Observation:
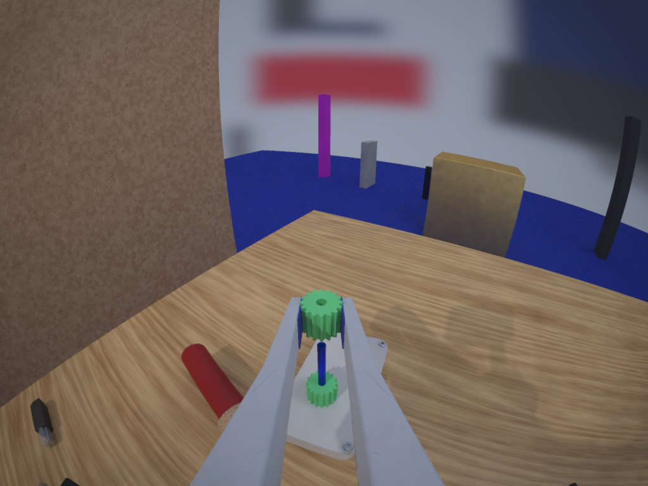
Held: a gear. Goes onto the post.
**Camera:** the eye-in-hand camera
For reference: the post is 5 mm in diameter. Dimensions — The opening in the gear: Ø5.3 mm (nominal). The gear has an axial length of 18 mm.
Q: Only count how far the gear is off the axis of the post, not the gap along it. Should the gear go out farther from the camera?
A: No

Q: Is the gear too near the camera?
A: No
